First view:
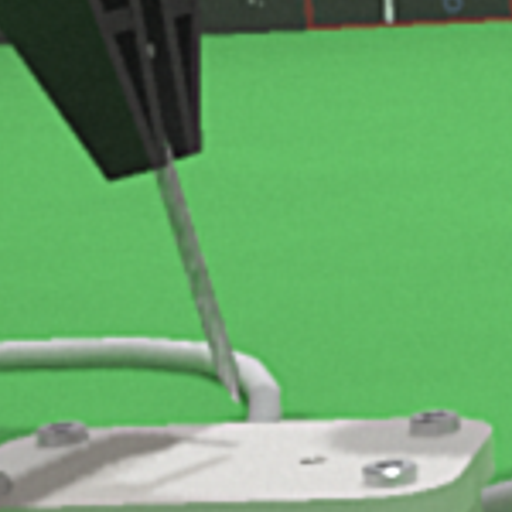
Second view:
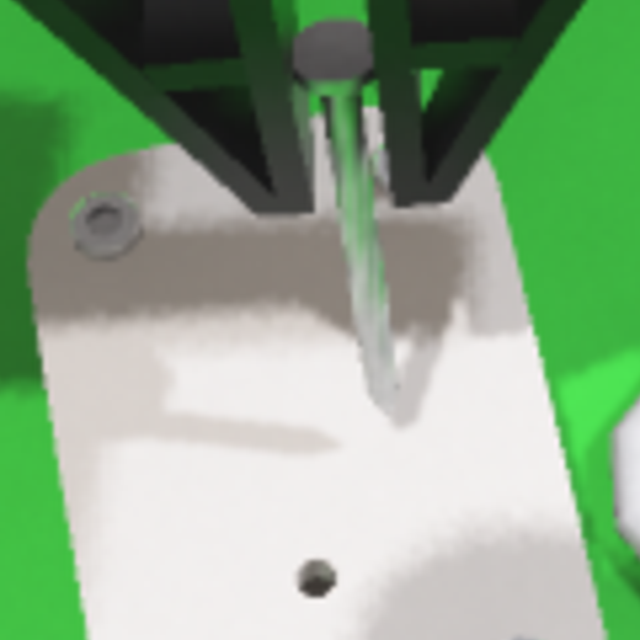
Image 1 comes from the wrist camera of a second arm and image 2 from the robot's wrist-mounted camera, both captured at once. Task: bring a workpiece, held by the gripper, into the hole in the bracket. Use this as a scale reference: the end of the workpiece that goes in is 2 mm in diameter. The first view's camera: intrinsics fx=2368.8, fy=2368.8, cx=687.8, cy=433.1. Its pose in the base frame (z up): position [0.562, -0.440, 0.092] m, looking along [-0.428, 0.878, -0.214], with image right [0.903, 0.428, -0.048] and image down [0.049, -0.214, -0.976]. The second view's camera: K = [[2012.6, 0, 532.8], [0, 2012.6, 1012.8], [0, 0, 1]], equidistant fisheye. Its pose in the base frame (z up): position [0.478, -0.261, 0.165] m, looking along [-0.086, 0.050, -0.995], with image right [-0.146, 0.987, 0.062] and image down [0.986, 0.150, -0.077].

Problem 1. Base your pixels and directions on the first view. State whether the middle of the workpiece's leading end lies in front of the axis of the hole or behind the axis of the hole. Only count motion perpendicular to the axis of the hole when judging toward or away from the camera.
behind
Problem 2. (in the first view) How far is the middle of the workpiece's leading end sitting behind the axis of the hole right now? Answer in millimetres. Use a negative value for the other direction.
7.9
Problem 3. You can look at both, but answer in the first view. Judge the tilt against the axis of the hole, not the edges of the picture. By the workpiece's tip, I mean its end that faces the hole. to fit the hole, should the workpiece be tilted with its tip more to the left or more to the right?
left
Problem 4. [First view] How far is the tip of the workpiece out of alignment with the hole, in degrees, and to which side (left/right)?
12 degrees, right
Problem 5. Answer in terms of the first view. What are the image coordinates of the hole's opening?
[313, 460]
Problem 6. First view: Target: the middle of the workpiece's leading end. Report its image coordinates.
[237, 402]
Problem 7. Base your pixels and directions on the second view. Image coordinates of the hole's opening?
[315, 577]
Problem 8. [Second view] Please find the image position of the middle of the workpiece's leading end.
[385, 414]
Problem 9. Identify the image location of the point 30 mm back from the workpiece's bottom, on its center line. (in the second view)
[339, 83]
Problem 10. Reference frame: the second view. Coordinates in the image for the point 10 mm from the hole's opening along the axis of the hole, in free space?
[308, 526]
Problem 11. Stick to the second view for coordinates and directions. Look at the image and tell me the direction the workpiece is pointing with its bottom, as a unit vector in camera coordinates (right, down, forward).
[0.01, 0.27, 0.96]
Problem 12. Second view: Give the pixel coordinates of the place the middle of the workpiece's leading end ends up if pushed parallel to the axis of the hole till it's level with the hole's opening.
[386, 439]
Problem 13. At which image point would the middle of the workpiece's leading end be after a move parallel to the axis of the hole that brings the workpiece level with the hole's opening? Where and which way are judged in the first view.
[241, 447]
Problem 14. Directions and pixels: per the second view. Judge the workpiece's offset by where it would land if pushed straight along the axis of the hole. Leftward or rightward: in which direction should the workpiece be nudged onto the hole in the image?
Leftward
